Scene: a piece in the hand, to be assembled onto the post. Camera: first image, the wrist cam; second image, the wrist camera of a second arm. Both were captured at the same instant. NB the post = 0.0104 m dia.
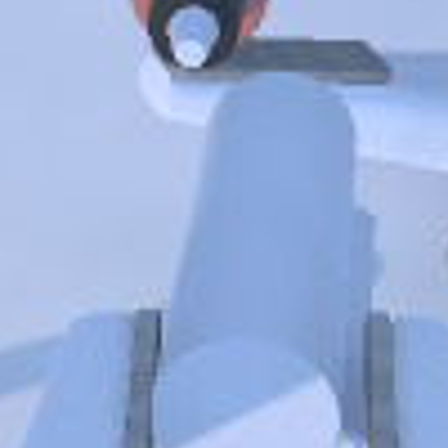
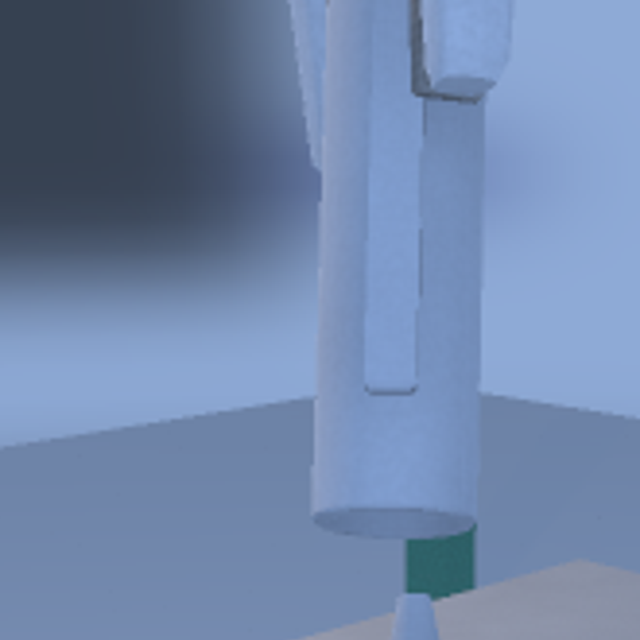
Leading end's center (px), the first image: (281, 138)
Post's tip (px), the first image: (190, 54)
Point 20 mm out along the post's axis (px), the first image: (175, 153)
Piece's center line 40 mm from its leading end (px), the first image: (252, 356)
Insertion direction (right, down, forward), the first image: [0.04, -0.56, 0.83]
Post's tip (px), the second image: (414, 595)
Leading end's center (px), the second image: (394, 524)
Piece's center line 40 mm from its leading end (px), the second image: (404, 100)
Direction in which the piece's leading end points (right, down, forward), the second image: [-0.03, 1.00, -0.09]
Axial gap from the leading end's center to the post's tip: 5.3 mm
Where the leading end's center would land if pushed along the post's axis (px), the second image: (394, 581)
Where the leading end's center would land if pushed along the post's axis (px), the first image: (283, 113)
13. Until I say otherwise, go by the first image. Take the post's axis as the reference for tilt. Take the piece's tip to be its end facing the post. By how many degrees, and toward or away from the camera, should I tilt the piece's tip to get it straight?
2 degrees, toward the camera.
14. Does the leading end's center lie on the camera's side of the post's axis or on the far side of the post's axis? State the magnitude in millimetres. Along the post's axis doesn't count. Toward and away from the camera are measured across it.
Far side, 5.6 mm
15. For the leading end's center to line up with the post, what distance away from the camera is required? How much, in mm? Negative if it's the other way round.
-5.6
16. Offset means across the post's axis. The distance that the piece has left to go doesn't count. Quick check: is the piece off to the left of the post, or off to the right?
It's off to the right.
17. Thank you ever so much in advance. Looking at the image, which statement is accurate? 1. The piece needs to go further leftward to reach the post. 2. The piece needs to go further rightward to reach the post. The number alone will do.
1
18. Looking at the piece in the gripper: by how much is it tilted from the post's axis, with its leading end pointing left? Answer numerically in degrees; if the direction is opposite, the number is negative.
-2
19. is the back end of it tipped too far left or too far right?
left
